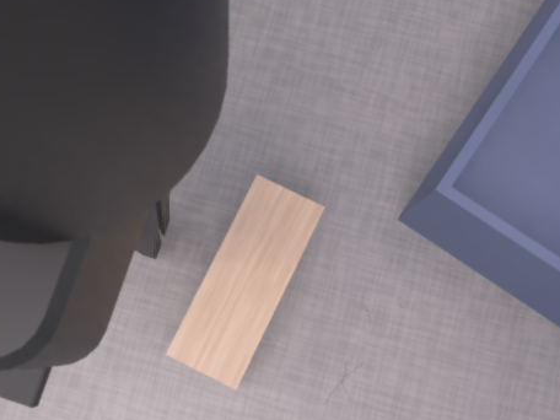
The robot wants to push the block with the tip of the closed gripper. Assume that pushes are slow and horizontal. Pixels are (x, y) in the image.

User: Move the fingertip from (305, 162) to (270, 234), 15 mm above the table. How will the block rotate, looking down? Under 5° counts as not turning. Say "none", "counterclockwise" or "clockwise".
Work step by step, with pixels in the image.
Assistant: In the image, it goes mostly down.
The center of mass is at (245, 283).
The push's line passes through the center of mass.
Pushing down, through the center of mass, slides it with almost no turn.
Answer: none
